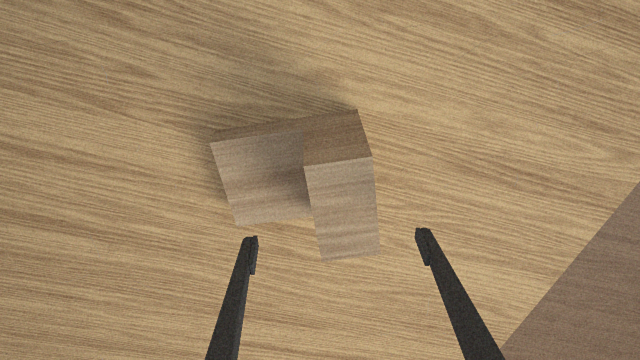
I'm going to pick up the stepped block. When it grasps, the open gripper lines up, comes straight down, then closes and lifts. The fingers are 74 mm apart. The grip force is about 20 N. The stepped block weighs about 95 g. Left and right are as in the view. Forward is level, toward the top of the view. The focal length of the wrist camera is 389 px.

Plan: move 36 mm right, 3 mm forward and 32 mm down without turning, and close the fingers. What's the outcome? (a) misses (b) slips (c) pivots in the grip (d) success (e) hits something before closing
e

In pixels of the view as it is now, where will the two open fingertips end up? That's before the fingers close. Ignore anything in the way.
[329, 195] and [466, 188]
